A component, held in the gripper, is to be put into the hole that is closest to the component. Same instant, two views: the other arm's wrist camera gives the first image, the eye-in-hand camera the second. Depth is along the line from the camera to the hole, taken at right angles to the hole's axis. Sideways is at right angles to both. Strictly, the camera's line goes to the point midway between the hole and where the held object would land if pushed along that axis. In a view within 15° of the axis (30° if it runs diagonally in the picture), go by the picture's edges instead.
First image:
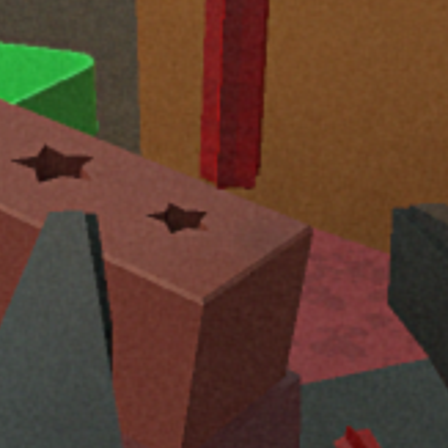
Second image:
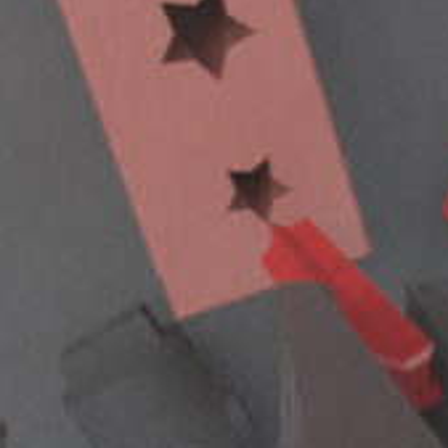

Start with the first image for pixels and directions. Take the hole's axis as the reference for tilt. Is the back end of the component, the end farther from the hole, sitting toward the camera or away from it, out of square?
Away from it

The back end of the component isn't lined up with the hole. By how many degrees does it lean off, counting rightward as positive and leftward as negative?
-6°

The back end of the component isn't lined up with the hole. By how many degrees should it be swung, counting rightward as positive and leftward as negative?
+6°

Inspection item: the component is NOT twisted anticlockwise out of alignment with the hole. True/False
True

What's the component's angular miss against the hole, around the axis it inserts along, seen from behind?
13 degrees clockwise

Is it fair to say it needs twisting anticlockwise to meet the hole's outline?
Yes

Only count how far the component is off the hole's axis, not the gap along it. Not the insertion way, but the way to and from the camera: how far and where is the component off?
1.9 mm too close to the camera

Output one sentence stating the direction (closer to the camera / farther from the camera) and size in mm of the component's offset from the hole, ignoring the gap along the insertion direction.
The component is 1.9 mm closer to the camera.

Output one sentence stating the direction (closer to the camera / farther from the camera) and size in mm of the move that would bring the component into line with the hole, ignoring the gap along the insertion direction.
Move it 1.9 mm farther from the camera.

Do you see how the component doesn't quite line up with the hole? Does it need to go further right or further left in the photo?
It needs to go further left.
